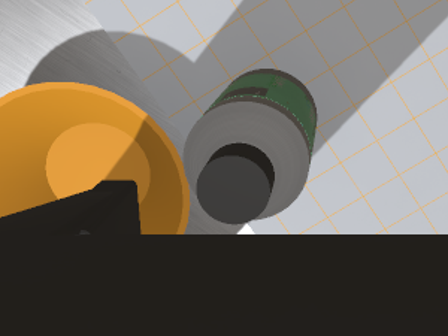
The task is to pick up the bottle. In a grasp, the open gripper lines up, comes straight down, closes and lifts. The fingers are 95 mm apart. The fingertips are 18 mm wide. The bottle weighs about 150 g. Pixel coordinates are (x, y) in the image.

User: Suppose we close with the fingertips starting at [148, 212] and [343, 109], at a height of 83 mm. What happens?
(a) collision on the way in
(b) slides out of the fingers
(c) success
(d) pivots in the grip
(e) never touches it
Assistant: c
